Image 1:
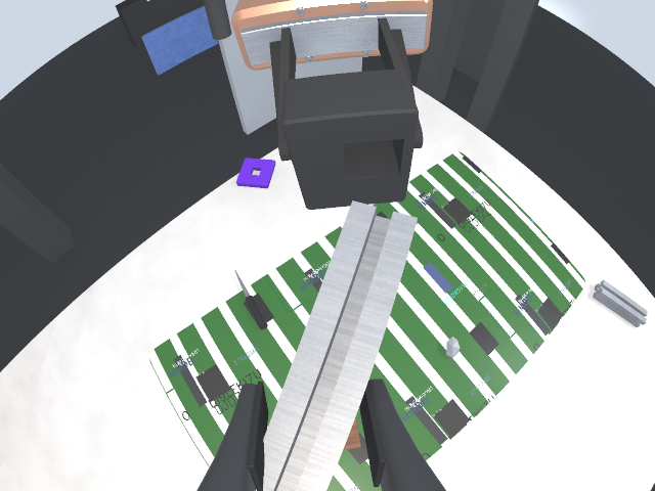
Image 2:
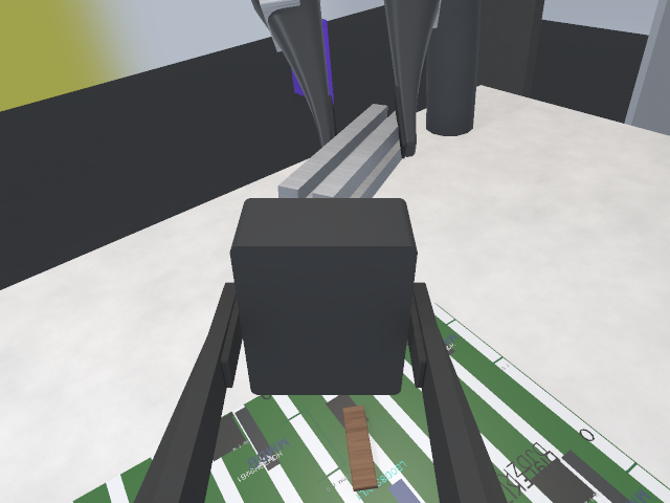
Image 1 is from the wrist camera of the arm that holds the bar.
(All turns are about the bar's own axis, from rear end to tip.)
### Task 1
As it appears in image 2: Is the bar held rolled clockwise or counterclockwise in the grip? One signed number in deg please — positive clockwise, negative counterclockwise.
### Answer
9.5
